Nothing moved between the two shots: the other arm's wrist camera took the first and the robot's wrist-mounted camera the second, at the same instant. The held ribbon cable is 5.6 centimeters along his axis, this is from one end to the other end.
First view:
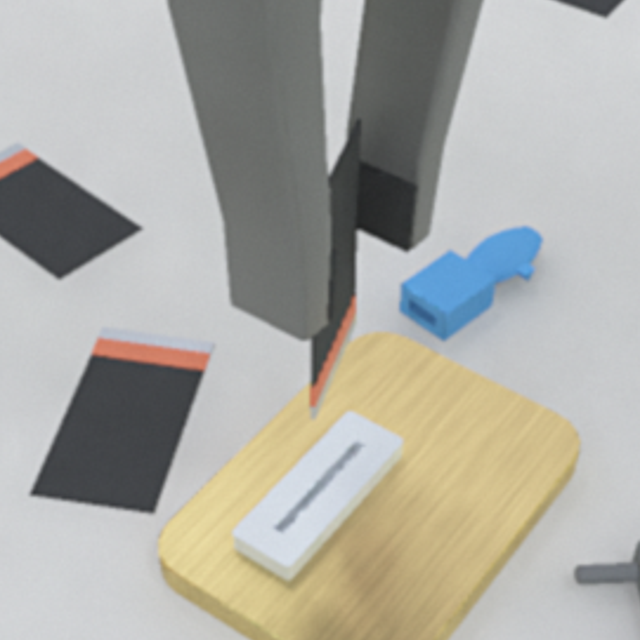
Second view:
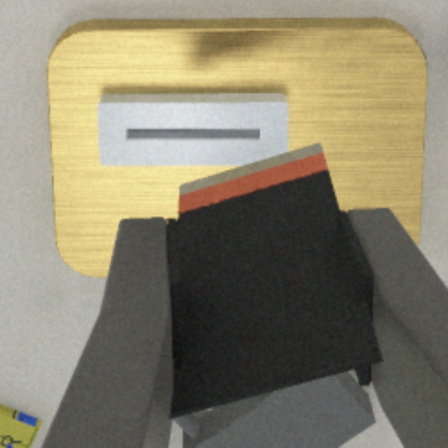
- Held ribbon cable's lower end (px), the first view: x=333, y=370
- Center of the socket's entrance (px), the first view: x=320, y=484
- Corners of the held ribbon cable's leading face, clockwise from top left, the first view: x=350, y=324, x=355, y=325, x=315, y=419, x=310, y=418
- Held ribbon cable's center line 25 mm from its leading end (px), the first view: x=334, y=286
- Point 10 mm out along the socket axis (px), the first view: x=320, y=456
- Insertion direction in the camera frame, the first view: [-0.04, 0.68, 0.73]
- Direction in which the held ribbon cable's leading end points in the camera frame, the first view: [-0.04, 0.67, 0.74]
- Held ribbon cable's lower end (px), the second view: x=250, y=166
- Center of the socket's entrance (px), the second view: x=193, y=134
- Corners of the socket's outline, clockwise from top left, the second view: x=126, y=129, x=259, y=129, x=259, y=139, x=126, y=139
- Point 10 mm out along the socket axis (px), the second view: x=192, y=155
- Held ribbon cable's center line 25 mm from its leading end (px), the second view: x=257, y=242
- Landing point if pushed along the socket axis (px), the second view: x=244, y=113
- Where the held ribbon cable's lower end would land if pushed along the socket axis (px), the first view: x=332, y=441
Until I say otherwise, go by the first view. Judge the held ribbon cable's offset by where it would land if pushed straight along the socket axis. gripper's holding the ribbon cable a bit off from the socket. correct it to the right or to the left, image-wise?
to the left
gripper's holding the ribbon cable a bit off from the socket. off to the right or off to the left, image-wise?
to the right
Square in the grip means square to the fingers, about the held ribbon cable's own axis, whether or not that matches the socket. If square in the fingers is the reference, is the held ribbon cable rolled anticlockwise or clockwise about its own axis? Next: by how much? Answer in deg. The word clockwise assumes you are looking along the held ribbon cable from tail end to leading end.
19° anticlockwise
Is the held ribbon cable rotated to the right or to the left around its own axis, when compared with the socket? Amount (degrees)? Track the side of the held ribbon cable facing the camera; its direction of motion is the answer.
19° right
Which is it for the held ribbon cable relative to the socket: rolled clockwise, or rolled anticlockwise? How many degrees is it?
19° anticlockwise
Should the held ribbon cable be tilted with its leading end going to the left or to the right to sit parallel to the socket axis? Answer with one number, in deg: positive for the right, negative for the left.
0
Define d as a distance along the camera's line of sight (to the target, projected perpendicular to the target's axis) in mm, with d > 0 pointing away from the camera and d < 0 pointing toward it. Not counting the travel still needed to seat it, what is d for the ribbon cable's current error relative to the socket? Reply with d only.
12.7
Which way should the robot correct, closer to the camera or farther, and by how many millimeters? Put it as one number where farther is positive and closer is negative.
-12.7 mm
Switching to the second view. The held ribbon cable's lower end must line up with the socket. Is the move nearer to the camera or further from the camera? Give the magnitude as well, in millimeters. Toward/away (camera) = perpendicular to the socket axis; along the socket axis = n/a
4.8 mm further
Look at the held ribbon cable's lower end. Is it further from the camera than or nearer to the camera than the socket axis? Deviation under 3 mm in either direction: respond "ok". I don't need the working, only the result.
Nearer
